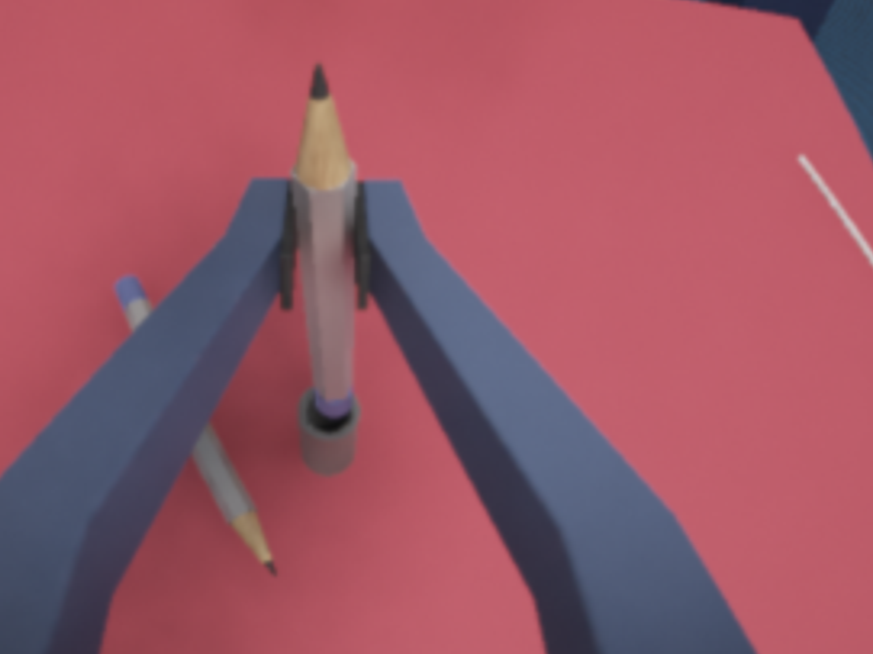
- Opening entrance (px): (328, 410)
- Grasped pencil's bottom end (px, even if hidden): (334, 400)
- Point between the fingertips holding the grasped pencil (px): (325, 202)
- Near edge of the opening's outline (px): (328, 431)
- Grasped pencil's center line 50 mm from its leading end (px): (330, 317)
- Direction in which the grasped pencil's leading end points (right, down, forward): [0.00, 0.62, 0.78]
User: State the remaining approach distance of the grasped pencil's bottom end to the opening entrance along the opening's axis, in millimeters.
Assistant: Unclear from this far: roughly 0 to 19 mm. A closer look would help.
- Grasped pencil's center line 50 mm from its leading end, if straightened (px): (337, 313)
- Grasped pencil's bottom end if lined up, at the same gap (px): (329, 396)
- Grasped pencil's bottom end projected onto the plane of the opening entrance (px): (333, 414)
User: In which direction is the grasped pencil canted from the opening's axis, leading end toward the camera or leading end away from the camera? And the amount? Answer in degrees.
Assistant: Away, 1 deg
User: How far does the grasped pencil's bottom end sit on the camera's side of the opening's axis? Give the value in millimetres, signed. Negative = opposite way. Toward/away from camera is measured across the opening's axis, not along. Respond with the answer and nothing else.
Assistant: 1.3
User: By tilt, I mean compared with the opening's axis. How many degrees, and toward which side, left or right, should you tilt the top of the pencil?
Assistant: 2 degrees, right
